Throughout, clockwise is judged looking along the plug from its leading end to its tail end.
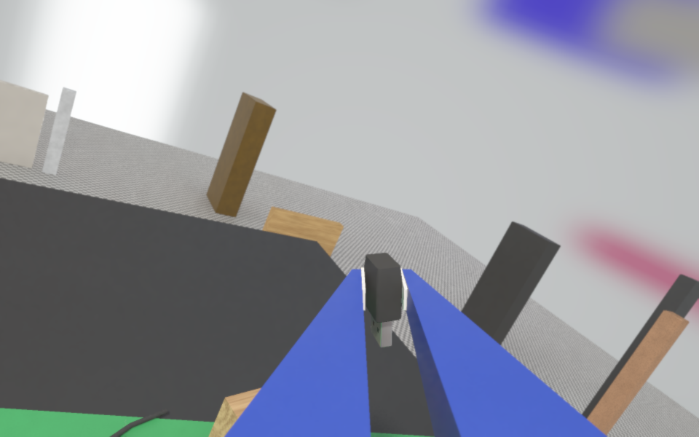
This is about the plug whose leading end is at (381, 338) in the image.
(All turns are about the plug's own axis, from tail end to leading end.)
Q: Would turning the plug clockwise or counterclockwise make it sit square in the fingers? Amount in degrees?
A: Counterclockwise, 16 degrees
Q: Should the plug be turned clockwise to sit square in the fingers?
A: No
